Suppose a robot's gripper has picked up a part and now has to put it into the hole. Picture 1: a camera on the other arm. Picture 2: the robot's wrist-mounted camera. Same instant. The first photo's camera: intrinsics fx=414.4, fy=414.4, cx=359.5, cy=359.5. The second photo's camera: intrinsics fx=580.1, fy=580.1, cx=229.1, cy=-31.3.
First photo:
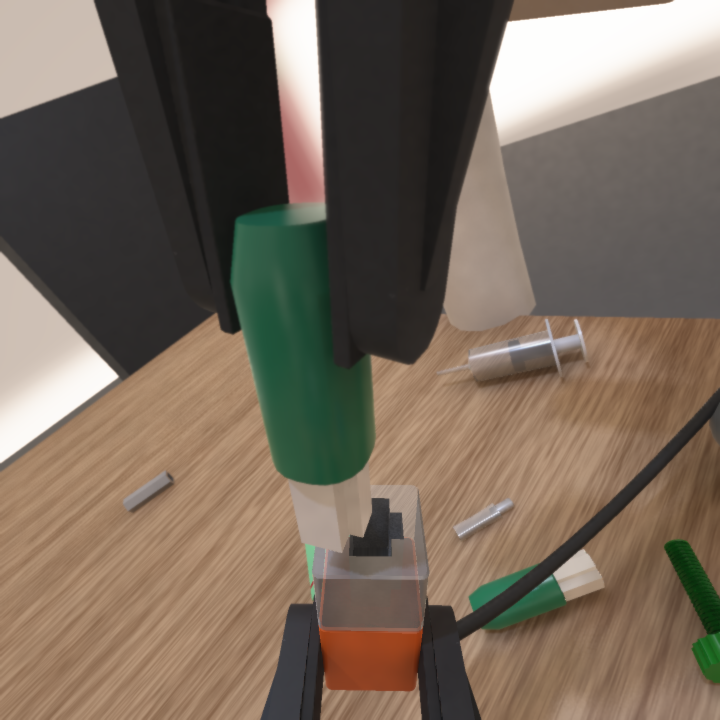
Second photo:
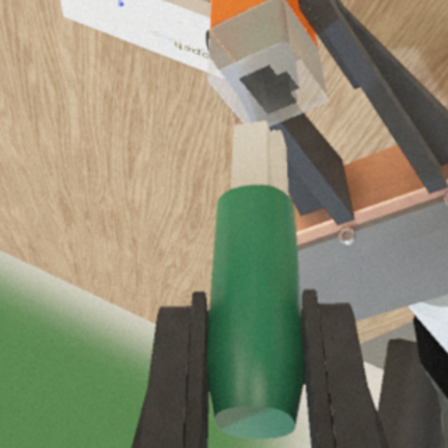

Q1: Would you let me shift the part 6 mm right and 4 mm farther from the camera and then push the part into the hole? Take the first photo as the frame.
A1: Not yet. Swing the part's back end 3° right, pivoting on its tip. Turn it 17° counterclockwise, as seen from its back end. Then make that move, and guide it straight in.
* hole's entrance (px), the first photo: [370, 525]
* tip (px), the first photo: [335, 517]
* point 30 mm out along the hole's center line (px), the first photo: [370, 386]
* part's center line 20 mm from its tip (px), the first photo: [321, 420]
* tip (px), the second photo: [256, 141]
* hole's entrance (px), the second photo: [268, 90]
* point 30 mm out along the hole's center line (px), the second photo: [278, 220]
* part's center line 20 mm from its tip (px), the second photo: [256, 233]
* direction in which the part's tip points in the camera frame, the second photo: [0.04, -0.56, 0.83]
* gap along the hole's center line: 8 mm
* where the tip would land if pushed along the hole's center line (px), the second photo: [255, 113]
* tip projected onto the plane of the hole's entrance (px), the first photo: [337, 547]
